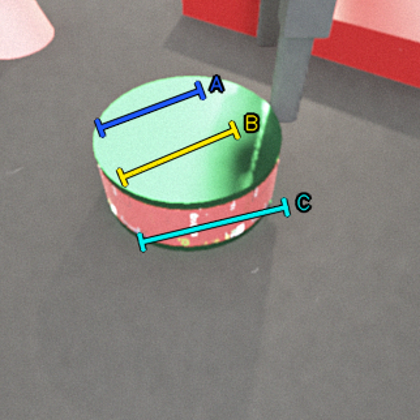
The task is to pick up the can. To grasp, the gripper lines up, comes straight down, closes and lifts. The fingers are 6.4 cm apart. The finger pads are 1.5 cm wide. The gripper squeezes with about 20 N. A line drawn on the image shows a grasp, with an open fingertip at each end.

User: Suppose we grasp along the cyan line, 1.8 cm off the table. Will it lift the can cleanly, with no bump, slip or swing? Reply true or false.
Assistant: false
